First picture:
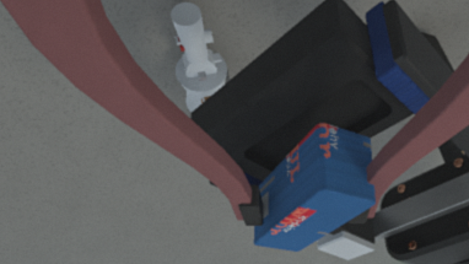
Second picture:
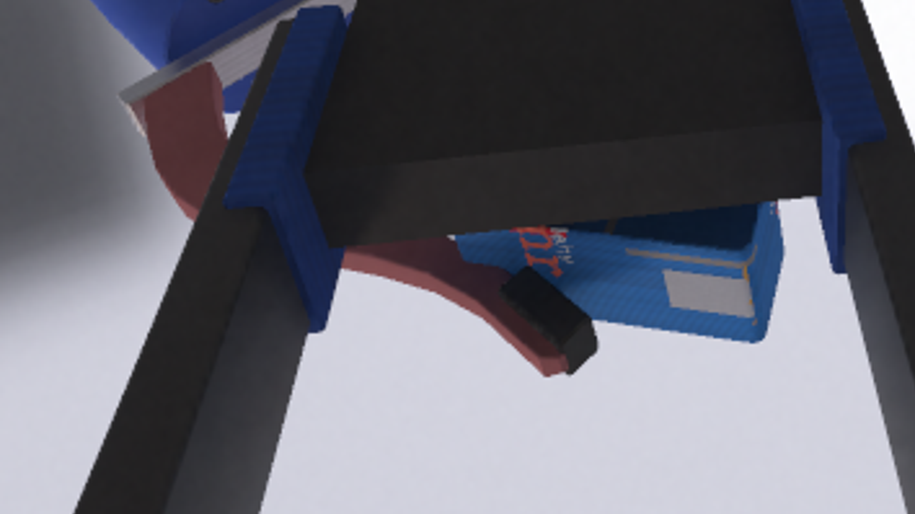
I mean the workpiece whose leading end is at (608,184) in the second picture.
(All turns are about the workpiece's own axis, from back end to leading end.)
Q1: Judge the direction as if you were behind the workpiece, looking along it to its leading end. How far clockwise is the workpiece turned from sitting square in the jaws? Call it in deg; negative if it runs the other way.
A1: +29

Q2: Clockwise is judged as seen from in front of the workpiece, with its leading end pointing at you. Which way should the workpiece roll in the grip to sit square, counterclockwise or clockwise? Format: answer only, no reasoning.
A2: clockwise

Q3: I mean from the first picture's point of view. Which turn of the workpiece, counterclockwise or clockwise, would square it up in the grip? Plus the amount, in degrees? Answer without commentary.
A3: counterclockwise, 29°

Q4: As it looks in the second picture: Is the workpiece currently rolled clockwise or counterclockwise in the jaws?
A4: counterclockwise

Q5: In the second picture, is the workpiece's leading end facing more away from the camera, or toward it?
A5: toward
